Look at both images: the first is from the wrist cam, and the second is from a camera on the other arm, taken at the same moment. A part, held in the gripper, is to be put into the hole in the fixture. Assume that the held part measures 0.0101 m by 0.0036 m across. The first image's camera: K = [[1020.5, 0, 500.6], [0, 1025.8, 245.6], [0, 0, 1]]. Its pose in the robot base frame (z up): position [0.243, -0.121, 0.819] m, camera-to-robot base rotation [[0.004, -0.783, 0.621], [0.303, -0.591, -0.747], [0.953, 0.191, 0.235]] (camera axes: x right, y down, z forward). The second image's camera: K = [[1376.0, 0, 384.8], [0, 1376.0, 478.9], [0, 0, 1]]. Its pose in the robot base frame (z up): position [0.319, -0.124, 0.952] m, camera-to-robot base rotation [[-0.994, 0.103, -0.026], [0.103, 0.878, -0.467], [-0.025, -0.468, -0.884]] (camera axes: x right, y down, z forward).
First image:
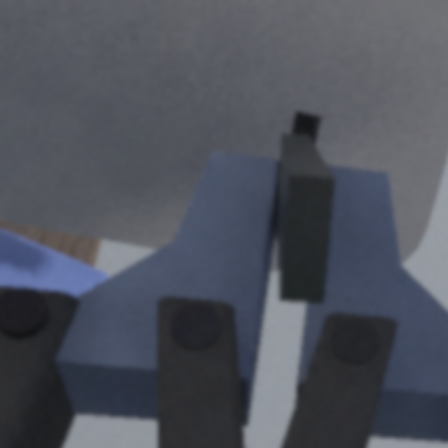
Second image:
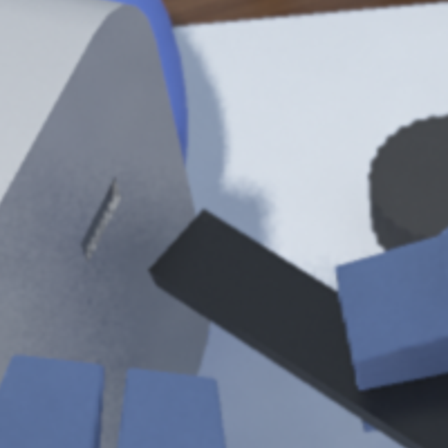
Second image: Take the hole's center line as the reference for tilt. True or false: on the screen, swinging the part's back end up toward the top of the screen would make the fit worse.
False
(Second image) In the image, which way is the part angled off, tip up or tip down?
Tip up
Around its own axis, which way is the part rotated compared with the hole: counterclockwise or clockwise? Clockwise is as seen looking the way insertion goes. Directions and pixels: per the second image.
counterclockwise
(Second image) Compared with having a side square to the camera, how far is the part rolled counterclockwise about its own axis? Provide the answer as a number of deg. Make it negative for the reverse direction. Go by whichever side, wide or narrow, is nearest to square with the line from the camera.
-19
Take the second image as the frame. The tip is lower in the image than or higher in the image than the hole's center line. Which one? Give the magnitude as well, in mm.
lower, 0.9 mm
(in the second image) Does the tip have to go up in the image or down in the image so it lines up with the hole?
up
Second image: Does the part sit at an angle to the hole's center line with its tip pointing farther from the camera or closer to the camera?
farther
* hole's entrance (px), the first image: (301, 146)
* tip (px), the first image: (291, 171)
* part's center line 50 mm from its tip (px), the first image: (303, 224)
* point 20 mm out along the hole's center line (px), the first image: (293, 209)
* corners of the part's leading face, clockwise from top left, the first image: (281, 132), (308, 135), (302, 210), (275, 207)
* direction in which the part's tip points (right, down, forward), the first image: [-0.22, -0.16, 0.96]
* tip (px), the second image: (179, 246)
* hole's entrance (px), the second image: (101, 220)
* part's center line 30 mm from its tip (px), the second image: (380, 374)
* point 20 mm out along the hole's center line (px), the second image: (259, 258)
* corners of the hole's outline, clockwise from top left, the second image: (115, 176), (121, 197), (87, 263), (80, 243)
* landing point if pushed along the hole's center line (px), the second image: (101, 227)
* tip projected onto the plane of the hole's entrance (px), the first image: (296, 141)
